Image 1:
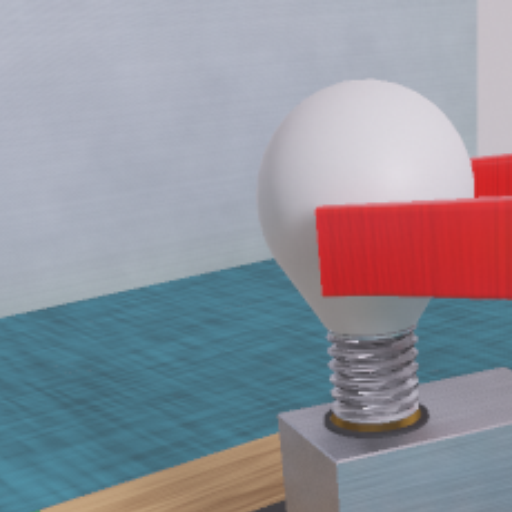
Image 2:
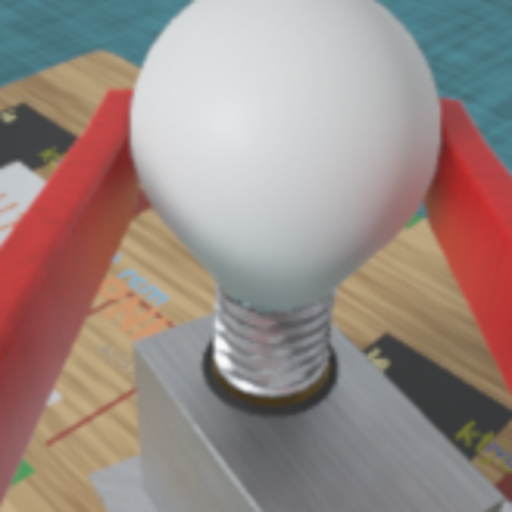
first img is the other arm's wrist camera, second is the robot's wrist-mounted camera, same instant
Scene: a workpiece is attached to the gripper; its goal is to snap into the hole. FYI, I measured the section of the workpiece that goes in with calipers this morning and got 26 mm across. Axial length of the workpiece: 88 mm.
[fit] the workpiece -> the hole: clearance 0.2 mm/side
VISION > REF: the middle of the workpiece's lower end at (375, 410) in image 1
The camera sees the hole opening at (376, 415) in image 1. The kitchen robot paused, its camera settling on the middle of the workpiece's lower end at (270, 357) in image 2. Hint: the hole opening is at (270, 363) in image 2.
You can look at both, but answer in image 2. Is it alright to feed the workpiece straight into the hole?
Yes. It's lined up and straight, so guide it straight in.
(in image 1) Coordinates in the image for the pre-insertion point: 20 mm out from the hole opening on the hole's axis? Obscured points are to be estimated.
(372, 348)
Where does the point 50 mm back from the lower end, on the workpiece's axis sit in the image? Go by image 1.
(366, 234)
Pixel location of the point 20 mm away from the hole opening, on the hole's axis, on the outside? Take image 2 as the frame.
(274, 296)
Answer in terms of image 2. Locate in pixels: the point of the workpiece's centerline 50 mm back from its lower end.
(283, 170)
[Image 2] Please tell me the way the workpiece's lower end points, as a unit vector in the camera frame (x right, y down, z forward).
[-0.02, 0.83, 0.55]
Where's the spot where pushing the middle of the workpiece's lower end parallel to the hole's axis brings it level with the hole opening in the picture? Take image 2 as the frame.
(270, 363)
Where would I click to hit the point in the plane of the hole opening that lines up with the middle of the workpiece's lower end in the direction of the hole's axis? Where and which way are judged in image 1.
(375, 415)
